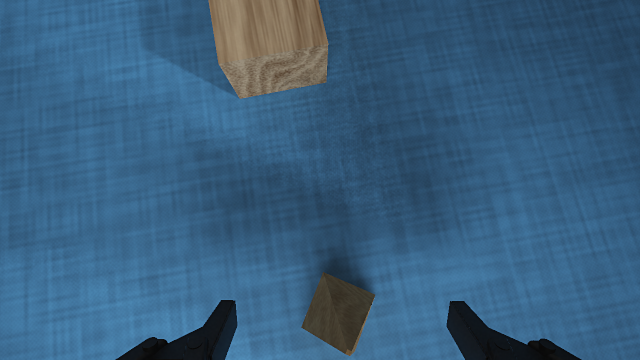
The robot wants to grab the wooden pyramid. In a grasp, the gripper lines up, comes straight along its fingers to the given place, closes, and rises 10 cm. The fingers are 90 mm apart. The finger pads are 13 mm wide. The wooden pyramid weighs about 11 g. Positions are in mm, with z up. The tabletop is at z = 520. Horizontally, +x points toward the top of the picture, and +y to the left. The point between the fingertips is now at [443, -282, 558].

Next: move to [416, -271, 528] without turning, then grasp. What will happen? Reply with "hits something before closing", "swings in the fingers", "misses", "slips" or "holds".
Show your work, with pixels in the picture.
Open fingertips: [229, 351] and [403, 351]
Their height above the table: 8 mm
Way in: clear.
The fingers overlap it by 7 mm from their tips.
They meet a corner or a slope.
That's too steep for friction to hold.
Answer: slips

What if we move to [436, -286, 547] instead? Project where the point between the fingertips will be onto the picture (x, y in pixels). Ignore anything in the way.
[349, 321]

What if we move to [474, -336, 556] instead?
[459, 238]

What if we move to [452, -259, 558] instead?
[288, 291]
